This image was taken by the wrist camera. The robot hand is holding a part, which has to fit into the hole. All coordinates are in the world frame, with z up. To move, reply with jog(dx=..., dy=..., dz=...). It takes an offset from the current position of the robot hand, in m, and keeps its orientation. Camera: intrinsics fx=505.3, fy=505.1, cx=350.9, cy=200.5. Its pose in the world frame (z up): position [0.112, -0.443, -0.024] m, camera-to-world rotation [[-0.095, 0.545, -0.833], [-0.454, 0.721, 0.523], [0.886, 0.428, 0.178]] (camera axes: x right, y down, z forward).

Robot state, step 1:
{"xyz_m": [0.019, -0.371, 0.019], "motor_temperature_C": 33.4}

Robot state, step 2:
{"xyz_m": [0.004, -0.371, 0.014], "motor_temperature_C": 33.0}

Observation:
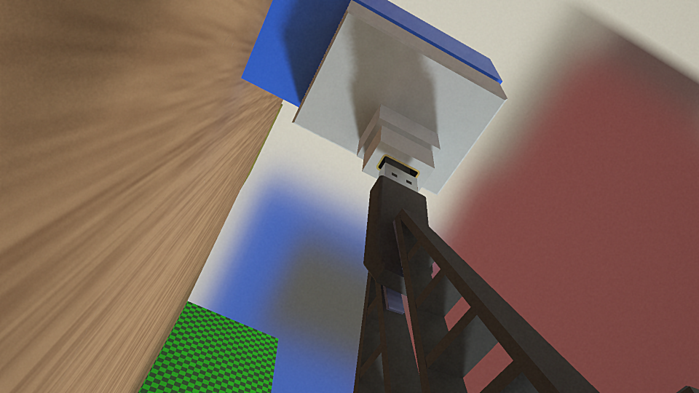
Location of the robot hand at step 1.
[0.019, -0.371, 0.019]
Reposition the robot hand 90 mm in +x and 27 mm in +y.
jog(dx=0.090, dy=0.027, dz=0.000)
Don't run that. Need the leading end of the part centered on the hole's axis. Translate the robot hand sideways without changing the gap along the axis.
jog(dx=0.000, dy=0.000, dz=0.000)
